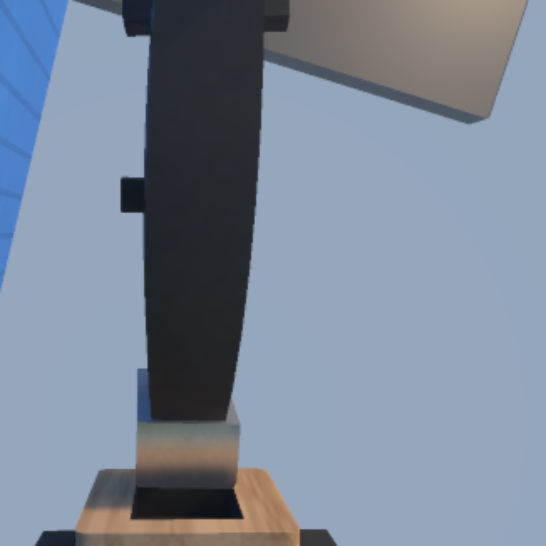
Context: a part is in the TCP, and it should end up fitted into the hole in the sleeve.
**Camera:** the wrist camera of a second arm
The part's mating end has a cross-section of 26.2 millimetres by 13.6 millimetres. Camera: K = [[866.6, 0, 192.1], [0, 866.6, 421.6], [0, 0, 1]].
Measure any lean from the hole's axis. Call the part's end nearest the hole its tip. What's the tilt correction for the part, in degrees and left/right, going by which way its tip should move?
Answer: 2° right
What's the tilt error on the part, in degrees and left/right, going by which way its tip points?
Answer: 2° left
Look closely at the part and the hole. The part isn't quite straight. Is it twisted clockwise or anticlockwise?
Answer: anticlockwise
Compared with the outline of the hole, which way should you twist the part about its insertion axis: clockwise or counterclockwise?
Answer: Twist it clockwise.
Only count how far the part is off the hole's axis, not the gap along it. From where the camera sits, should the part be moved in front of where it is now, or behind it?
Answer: in front
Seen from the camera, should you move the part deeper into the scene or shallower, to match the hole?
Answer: Shallower
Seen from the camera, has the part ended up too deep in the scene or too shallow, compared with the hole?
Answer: Too deep
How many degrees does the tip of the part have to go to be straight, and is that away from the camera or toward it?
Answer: 11°, toward the camera
